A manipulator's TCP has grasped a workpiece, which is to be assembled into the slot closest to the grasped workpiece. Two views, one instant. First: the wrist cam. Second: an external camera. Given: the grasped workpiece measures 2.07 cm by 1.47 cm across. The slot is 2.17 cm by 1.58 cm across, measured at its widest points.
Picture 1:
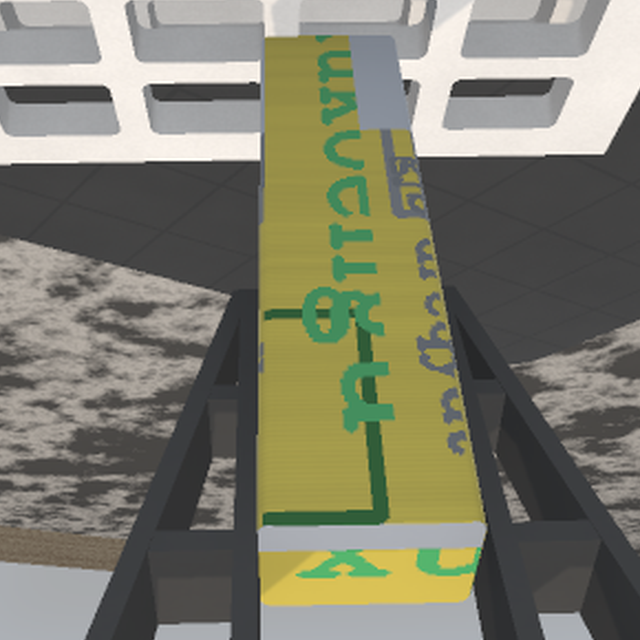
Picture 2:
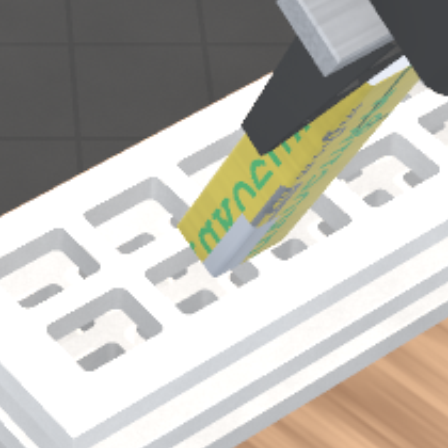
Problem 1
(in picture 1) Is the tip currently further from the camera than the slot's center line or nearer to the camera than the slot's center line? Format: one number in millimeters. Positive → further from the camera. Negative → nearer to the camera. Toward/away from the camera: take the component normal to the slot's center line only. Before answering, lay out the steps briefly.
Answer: Picture 1: tip at [327, 76], slot at [365, 29]
Picture 2: tip at [230, 231], slot at [201, 273]
Let g be the gap along the axis, d the offset away from picture 1's camera, and s the offset to the right in picture 1
s ≈ -6.6 mm
In picture 1 it looks 6.6 mm out along the axis: 0.77 g + 0.64 d + 0.02 s = 6.6
In picture 2 it looks 4.6 mm across the axis (right is positive): -0.8 d - 0.6 s = 4.6
Solving: g = 9.4 mm, d = -0.8 mm
=> -0.8
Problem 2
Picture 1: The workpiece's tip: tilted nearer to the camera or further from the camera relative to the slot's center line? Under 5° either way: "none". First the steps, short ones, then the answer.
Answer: If it were straight, the workpiece would be seen about 53° from end-on
It's seen about 33° from end-on
Its back end leans 53 - 33 = 20° nearer to the camera, so its tip points further from the camera
=> further
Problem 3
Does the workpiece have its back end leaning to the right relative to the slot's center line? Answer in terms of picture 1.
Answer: yes
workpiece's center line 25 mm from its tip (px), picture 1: [335, 174]
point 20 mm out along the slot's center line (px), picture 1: [373, 132]
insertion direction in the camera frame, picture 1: [-0.03, -0.89, 0.46]
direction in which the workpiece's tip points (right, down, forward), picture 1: [-0.02, -0.67, 0.74]
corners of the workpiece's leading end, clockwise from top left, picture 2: [174, 224], [246, 185], [285, 238], [213, 279]
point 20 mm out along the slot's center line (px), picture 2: [212, 210]
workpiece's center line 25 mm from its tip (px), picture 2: [272, 179]
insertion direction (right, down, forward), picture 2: [0.00, 0.63, 0.78]
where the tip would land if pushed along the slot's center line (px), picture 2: [225, 260]
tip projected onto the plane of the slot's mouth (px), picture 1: [324, 30]
